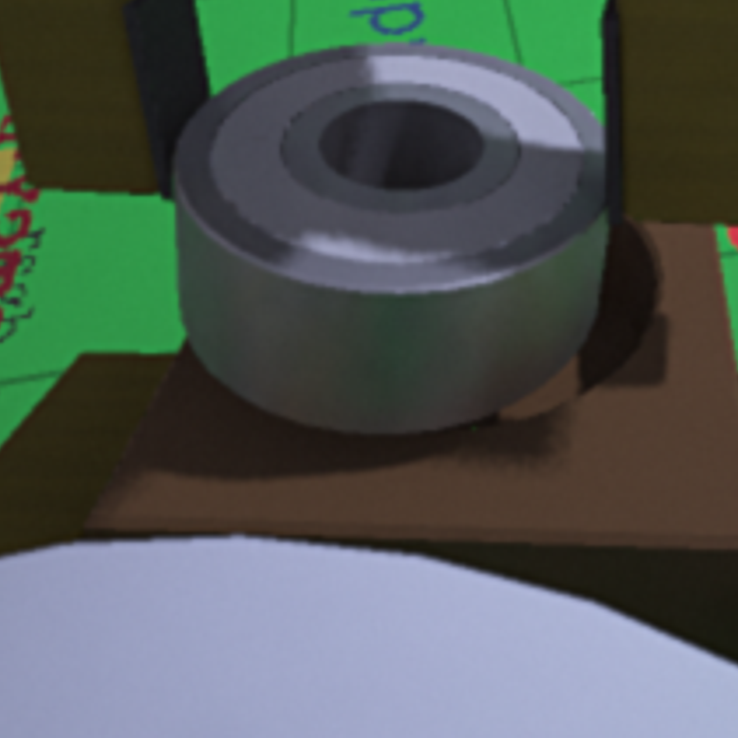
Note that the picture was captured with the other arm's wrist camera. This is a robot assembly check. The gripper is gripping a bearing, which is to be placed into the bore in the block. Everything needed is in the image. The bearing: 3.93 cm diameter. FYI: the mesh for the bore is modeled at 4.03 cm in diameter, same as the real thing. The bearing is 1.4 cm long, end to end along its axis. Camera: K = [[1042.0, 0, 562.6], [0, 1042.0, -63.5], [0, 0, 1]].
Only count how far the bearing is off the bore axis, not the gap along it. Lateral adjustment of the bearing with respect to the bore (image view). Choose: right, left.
Right

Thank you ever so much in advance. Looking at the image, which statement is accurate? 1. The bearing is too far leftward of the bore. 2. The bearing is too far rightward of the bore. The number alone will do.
1

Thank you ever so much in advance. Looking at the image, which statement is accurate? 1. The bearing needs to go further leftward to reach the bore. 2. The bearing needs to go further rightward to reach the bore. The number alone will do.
2

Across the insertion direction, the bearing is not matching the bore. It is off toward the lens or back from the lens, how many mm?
Toward the lens, 4.3 mm.

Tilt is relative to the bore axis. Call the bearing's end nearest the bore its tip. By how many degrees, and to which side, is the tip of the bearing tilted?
6° to the left

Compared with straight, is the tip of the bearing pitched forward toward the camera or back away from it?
The tip is pitched back away from the camera.

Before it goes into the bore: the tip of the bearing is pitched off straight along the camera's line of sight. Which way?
Away from the lens
